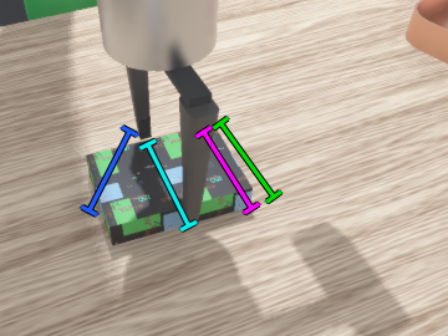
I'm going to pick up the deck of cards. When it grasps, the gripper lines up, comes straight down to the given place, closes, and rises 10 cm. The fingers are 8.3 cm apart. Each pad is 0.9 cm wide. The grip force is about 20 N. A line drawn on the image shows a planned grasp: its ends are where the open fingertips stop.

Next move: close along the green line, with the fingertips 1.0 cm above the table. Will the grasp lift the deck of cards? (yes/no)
no
